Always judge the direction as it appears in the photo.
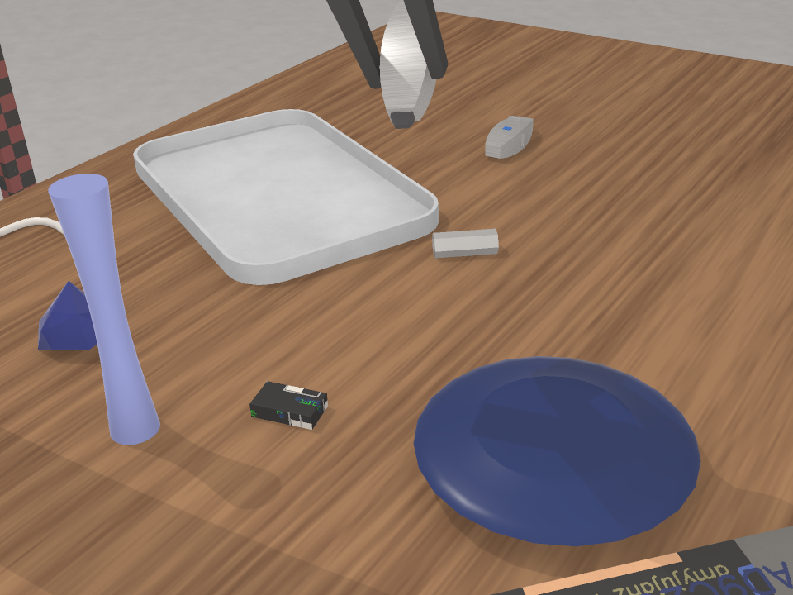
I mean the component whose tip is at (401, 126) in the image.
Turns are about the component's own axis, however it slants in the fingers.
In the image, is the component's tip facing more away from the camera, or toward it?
toward
